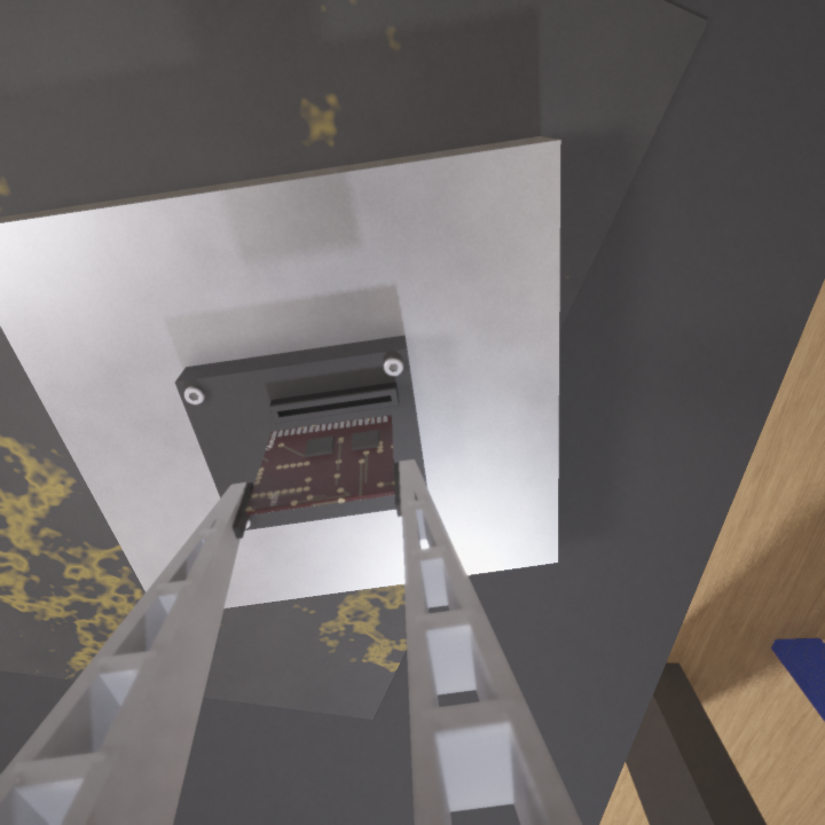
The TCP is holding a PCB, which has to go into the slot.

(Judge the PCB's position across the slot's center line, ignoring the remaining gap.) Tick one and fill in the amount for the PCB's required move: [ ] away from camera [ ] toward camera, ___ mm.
Away from camera, 1.0 mm
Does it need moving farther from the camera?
Yes.
